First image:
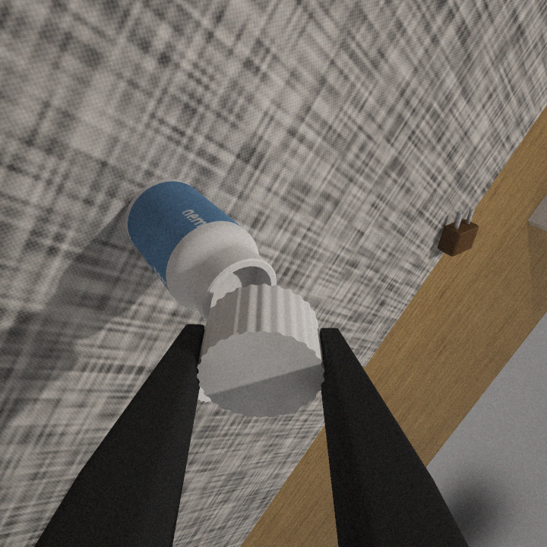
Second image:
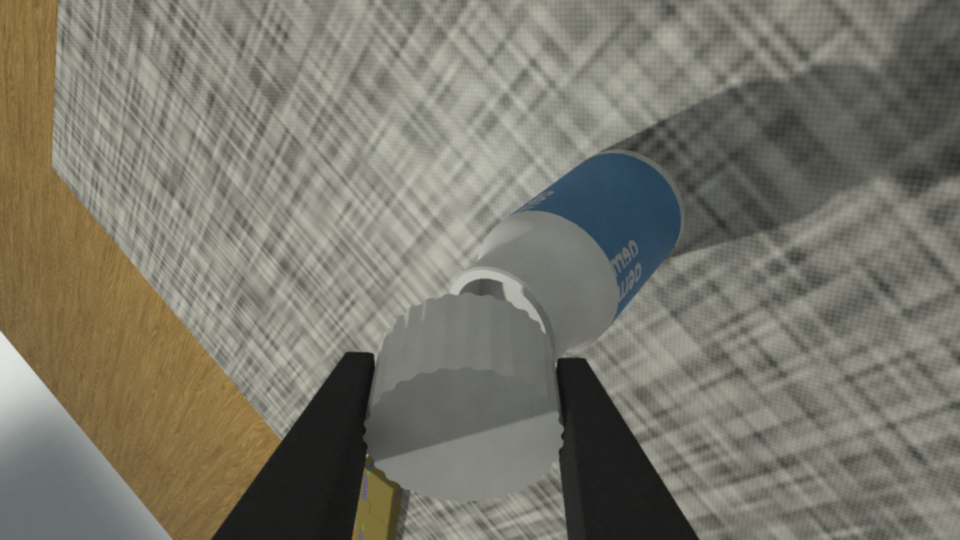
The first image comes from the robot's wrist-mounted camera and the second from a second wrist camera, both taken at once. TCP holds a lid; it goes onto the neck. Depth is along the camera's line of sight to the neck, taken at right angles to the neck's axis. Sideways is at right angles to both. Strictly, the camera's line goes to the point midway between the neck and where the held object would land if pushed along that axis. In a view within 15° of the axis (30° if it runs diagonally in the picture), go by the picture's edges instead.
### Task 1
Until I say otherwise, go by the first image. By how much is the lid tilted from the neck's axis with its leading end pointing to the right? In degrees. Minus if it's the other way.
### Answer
28
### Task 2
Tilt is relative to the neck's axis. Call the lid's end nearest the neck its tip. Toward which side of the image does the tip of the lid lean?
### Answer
Right
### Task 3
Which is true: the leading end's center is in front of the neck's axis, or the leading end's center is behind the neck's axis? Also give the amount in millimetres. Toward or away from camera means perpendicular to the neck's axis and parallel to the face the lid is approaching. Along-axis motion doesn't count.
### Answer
behind, 0.5 mm
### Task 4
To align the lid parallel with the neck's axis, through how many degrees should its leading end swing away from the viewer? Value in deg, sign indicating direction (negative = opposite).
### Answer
-20
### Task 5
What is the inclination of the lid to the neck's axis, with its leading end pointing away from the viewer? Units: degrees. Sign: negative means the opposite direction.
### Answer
20
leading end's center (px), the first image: [262, 328]
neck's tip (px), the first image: [242, 296]
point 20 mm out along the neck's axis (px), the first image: [268, 324]
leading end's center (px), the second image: [466, 362]
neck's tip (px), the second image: [499, 326]
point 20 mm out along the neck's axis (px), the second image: [456, 367]
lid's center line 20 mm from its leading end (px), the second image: [464, 424]
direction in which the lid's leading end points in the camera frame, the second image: [0.00, -0.57, 0.82]
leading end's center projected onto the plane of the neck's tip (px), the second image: [507, 323]
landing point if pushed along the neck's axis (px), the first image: [237, 302]
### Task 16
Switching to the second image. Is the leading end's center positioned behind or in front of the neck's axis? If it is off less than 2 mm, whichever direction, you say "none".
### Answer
in front
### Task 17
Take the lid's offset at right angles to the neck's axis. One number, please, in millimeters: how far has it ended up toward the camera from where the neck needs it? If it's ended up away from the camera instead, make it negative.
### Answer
+2.9 mm
